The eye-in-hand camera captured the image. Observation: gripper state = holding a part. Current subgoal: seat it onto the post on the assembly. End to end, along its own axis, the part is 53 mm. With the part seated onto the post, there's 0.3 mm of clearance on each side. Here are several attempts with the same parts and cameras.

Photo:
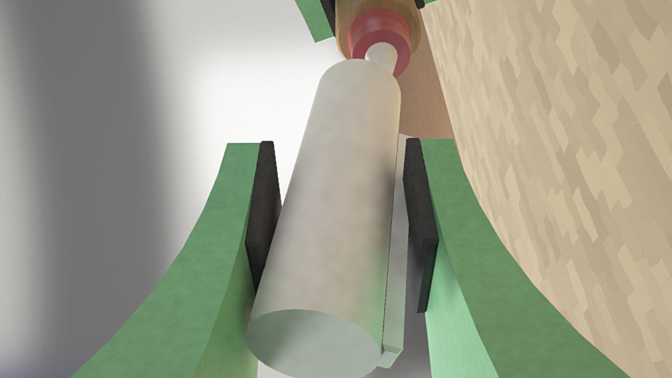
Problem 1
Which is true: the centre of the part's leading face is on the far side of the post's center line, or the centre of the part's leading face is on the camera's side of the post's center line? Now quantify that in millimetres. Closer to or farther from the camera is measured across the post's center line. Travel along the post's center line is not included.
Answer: far side, 0.9 mm
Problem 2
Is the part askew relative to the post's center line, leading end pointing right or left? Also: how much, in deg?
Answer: right, 8°
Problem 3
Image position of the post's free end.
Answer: (383, 71)

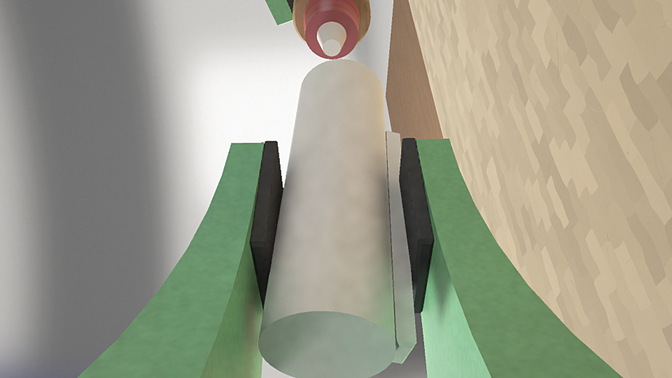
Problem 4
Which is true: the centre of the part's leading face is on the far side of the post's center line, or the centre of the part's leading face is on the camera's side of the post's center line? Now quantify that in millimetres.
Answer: far side, 0.1 mm
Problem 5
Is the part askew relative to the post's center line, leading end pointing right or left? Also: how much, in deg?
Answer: right, 3°
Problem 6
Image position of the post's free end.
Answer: (331, 48)

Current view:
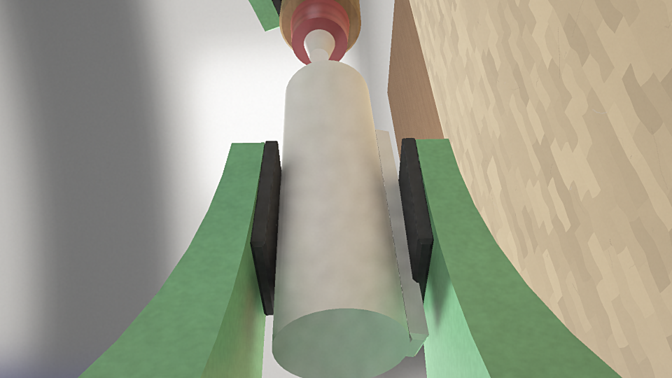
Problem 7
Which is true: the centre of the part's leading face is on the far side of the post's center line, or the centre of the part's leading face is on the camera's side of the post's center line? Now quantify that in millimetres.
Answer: far side, 1.6 mm
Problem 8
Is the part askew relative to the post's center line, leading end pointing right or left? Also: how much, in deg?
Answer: left, 2°
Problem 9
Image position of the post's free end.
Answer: (319, 57)
